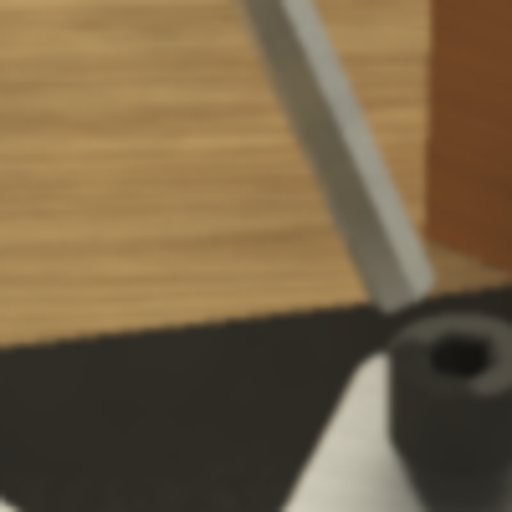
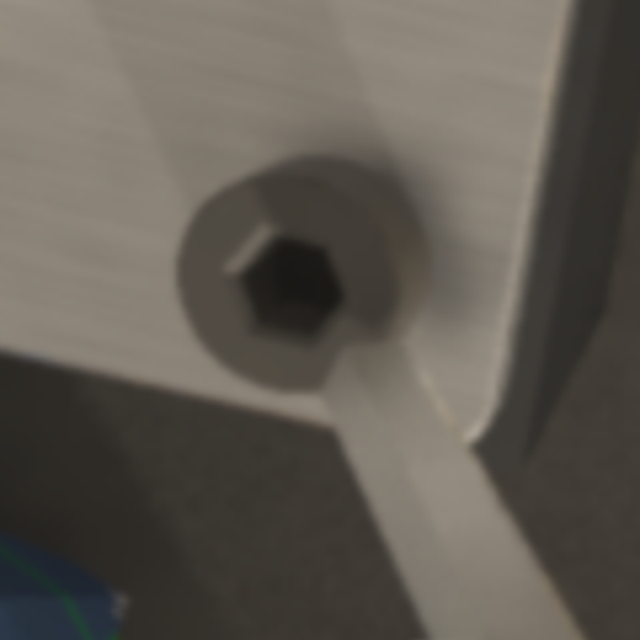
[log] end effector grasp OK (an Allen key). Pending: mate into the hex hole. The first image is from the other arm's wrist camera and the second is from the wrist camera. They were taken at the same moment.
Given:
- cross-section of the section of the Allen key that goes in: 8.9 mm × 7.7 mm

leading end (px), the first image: (404, 295)
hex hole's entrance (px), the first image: (462, 354)
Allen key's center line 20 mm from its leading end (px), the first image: (342, 158)
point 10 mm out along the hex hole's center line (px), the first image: (462, 286)
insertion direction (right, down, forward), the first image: [-0.03, 0.84, 0.55]
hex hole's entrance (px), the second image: (288, 287)
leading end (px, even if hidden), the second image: (374, 385)
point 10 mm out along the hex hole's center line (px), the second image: (253, 312)
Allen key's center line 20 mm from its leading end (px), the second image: (419, 472)
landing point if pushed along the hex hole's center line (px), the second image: (385, 375)
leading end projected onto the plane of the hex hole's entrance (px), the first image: (404, 319)

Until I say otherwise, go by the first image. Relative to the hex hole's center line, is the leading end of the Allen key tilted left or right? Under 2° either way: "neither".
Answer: right

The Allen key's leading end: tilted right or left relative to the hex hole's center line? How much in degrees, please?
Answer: 22° right

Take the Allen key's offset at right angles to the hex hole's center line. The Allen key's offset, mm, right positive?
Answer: -7.2 mm

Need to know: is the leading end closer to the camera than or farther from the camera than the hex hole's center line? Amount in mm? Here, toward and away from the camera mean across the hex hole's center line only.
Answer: 7.6 mm farther

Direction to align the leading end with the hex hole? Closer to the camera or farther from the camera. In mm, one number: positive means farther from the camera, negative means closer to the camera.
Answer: -7.6

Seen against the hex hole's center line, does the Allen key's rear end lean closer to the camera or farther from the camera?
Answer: farther

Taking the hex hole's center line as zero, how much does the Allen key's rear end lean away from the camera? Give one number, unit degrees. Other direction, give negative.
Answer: +7

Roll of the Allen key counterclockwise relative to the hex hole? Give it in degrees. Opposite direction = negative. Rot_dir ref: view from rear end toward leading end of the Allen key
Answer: +14

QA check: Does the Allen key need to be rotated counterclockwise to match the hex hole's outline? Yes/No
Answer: No

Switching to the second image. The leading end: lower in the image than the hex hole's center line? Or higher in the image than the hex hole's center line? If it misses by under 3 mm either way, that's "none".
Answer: lower

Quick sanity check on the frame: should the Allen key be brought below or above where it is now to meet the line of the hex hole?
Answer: Above

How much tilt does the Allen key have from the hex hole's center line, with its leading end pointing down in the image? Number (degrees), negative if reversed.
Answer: -6

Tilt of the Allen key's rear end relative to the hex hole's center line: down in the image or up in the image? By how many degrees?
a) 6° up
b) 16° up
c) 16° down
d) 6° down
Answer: d
